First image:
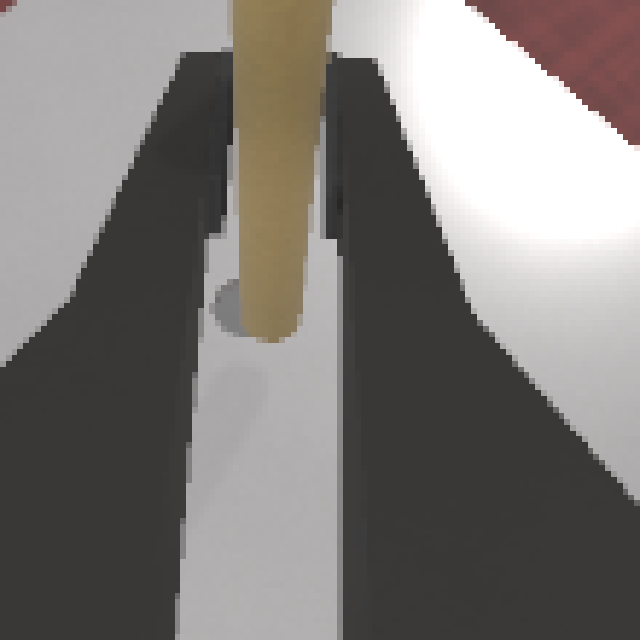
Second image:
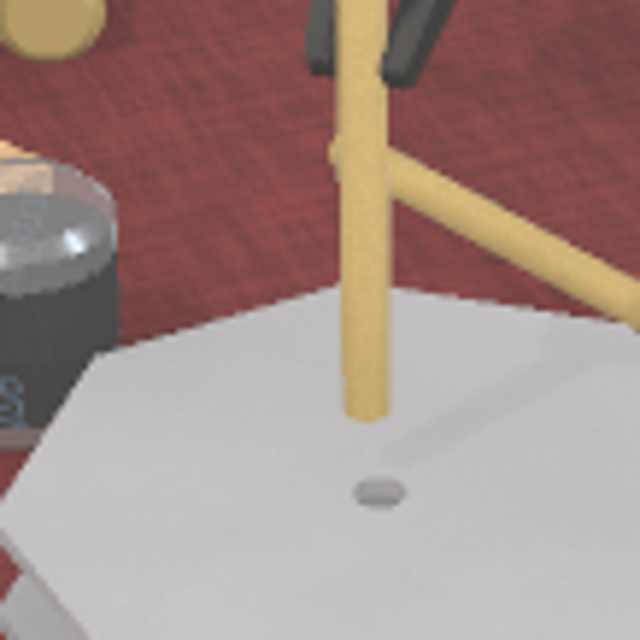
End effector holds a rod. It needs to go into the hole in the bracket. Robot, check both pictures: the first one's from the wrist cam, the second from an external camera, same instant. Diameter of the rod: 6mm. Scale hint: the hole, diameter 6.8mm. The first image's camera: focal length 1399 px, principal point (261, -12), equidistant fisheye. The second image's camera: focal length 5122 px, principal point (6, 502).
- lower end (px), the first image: (270, 313)
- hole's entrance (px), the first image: (244, 307)
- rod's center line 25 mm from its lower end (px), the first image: (273, 228)
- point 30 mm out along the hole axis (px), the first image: (242, 207)
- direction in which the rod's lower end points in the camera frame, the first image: [0.00, 0.50, 0.87]
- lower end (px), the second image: (366, 408)
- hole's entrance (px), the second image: (379, 492)
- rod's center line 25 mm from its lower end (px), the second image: (364, 237)
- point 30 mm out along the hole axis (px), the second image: (377, 288)
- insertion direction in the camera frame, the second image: [0.05, 0.82, 0.57]
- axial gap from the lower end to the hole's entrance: 10 mm
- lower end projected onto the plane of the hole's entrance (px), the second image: (367, 473)
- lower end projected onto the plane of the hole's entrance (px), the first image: (269, 339)
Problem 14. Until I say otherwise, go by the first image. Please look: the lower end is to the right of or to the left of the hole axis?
right
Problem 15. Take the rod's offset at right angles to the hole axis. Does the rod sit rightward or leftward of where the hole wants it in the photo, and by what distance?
Rightward, 3 mm
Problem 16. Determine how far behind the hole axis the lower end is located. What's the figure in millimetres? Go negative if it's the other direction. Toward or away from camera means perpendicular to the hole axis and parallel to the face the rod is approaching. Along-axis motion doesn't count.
-4
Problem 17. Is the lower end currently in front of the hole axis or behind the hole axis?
in front
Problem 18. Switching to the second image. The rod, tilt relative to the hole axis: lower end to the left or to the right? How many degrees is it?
0°
